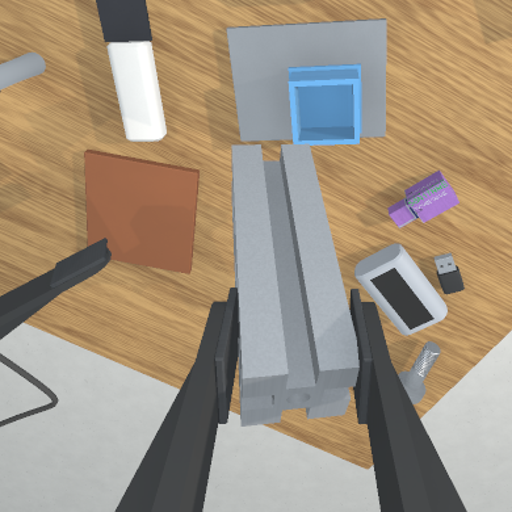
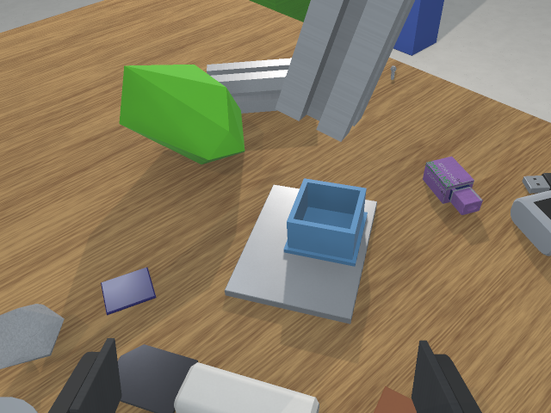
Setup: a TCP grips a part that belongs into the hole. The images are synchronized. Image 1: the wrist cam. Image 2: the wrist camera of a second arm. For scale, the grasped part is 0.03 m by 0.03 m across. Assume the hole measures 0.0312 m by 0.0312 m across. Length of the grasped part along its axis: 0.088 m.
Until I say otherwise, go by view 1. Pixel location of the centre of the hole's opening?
(324, 113)
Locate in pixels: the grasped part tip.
(269, 173)
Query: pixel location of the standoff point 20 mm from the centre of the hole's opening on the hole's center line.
(323, 126)
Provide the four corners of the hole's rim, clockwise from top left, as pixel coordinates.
(294, 86), (353, 84), (354, 139), (298, 140)
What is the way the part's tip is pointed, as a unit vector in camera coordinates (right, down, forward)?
[-0.14, -0.65, 0.74]
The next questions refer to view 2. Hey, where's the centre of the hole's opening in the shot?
(327, 204)
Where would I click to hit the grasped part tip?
(320, 113)
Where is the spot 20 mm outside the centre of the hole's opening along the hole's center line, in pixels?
(328, 177)
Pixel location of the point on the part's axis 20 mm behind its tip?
(337, 70)
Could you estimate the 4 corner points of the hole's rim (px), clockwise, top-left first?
(307, 182), (360, 190), (350, 229), (293, 218)
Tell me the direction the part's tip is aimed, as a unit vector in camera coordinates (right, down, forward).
[-0.29, 0.76, 0.59]
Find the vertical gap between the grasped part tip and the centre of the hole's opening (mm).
71.9
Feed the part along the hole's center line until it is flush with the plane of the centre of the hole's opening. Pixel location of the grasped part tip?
(318, 230)
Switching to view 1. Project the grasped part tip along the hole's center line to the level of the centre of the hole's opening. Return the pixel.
(287, 114)
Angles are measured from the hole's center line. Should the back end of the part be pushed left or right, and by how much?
Left, 15°
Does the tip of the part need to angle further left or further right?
Further right
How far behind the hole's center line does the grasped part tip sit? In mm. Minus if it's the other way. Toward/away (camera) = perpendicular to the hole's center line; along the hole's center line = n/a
+4.6
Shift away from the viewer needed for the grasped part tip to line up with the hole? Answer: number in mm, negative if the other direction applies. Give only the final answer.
-4.6
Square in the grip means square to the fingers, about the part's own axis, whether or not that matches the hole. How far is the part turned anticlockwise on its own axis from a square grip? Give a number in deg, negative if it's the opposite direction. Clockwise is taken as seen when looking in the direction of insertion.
-5
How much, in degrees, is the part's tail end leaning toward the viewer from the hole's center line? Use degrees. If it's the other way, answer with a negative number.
-14
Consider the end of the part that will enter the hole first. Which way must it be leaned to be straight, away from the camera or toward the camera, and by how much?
Away from the camera, 14°
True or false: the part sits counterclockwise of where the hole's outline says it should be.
False.
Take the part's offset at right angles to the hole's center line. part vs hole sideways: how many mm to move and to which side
20.0 mm, right
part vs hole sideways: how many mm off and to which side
20.0 mm, left
